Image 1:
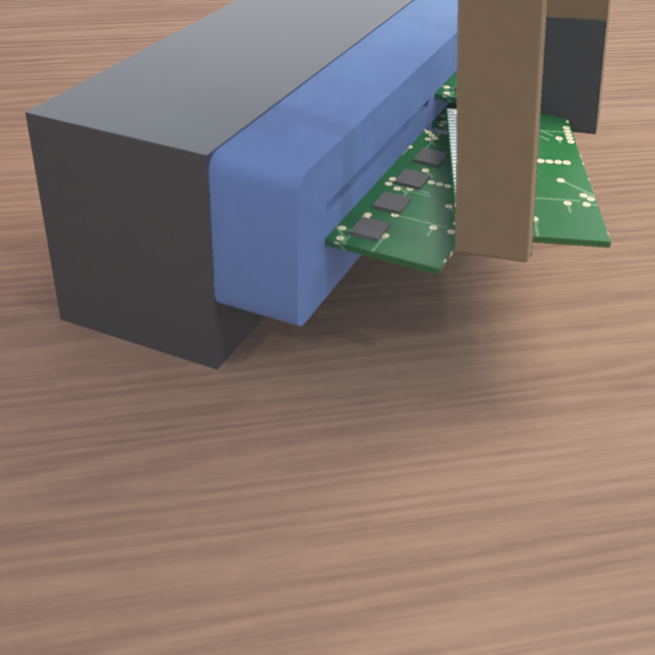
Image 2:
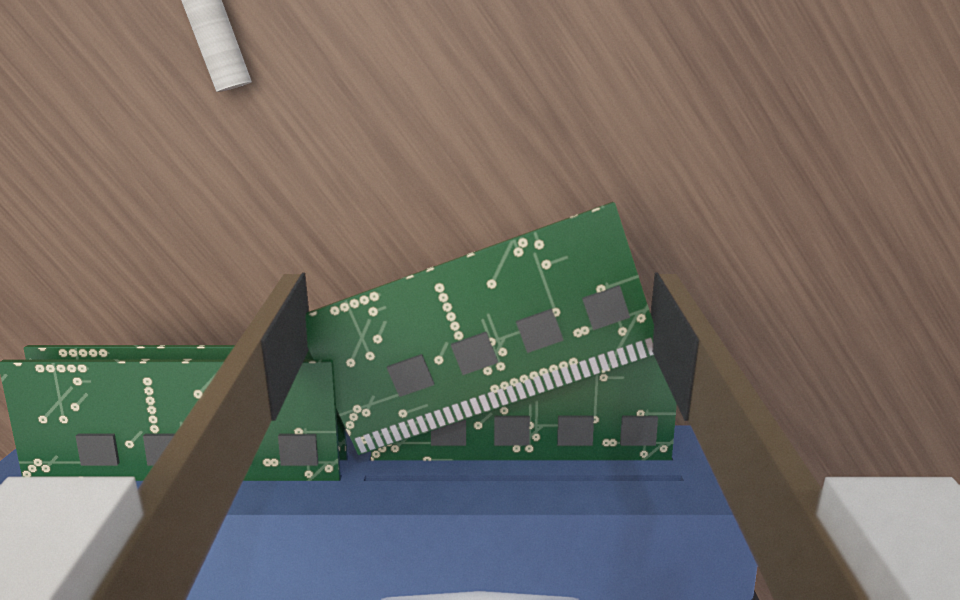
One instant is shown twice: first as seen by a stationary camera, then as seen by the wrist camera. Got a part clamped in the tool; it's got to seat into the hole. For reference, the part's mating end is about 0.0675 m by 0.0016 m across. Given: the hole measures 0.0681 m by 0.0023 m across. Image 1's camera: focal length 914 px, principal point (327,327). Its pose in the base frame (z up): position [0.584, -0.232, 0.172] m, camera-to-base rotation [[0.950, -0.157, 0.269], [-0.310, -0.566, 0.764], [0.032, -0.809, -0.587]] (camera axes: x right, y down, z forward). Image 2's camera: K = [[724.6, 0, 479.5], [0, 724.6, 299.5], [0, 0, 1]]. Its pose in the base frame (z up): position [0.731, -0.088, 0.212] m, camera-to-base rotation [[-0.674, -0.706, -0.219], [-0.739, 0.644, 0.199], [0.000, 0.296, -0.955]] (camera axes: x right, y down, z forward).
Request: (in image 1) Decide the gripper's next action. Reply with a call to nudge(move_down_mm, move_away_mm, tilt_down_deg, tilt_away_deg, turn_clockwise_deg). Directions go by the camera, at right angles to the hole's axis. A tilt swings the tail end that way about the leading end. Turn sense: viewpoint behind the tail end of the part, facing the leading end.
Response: nudge(0.0, -4.0, 8, -19, 0)
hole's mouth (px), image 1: (382,150)
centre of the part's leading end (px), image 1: (450,165)
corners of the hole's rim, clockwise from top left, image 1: (428,99), (427,107), (326,212), (327,203)
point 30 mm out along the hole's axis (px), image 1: (501,176)
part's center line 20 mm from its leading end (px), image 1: (532,170)
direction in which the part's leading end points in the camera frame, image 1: [-1.00, -0.07, 0.03]
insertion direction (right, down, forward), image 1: [-0.91, -0.27, 0.32]
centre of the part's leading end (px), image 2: (507,403)
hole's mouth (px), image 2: (523,477)
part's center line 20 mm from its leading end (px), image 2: (473,318)
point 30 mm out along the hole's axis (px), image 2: (526,346)
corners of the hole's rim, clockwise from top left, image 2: (368,475), (678,475), (681,480), (366,480)
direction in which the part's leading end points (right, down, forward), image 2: [0.35, 0.90, 0.27]
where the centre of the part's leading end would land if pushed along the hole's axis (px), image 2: (506,473)
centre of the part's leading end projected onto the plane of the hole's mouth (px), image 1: (387,151)

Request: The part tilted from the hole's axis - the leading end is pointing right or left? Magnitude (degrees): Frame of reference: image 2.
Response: 20° right

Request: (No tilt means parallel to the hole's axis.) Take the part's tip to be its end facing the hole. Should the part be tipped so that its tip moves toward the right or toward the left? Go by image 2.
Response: Its tip should move toward the left.
